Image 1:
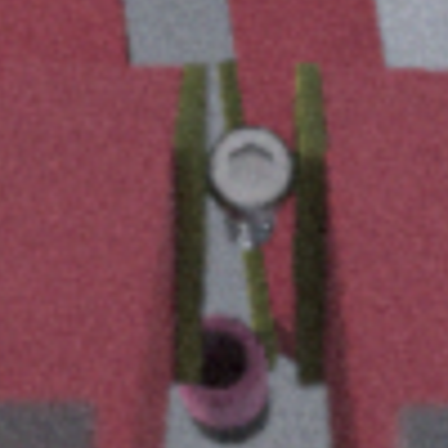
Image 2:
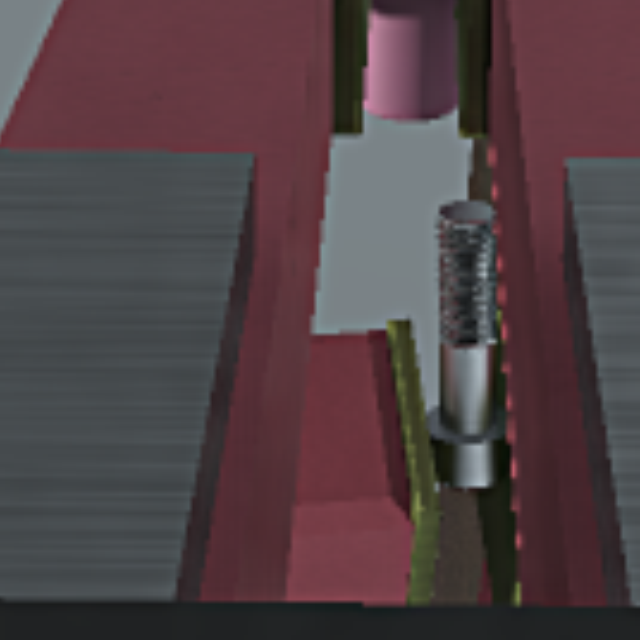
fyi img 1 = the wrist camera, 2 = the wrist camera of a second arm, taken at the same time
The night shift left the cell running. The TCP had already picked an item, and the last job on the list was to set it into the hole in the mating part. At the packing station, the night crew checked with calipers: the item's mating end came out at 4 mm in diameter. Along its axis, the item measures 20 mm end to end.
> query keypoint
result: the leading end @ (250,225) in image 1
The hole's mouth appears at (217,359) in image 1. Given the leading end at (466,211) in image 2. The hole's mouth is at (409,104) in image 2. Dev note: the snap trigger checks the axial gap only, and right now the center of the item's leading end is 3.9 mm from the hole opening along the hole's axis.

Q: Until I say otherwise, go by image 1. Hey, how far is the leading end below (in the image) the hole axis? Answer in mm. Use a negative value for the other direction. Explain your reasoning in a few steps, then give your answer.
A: Leading end at (250,225), hole at (217,359)
Gap along the axis ≈ 3.9 mm
Pushed straight in, it lands at (251,235)
Its miss has a component of 123.5 px up in the image
Scale that way ≈ 12.53 px/mm
Offset = 123.5 / 12.53 = 9.9 mm
Answer: -9.9
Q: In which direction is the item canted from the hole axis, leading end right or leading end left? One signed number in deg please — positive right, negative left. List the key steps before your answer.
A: Leading end at (250,225)
10 mm back along its center line: (250,197)
If it were straight, that would be at (245,195)
The difference has a component of 4.8 px right
At about 13.65 px/mm, that's 4.8 / 13.65 = 0.4 mm
Its tail end leans asin(0.4 / 10) = 2° that way, so its leading end points left
Answer: -2
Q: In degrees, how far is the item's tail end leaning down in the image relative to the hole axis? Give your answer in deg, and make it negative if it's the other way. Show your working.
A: Leading end at (250,225)
10 mm back along its center line: (250,197)
If it were straight, that would be at (245,195)
The difference has a component of 2.0 px down in the image
At about 13.28 px/mm, that's 2.0 / 13.28 = 0.2 mm
Its tail end leans asin(0.2 / 10) = 1° that way, so its leading end points up in the image
Answer: +1
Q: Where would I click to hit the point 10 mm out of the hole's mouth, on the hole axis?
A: (211,337)
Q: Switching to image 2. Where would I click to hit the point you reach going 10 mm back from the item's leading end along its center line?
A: (467,345)
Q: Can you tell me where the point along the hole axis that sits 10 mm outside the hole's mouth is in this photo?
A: (407,235)
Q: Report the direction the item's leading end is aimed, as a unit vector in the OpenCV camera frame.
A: [-0.01, -0.95, -0.32]
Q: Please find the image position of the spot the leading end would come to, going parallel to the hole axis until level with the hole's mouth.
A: (468,157)
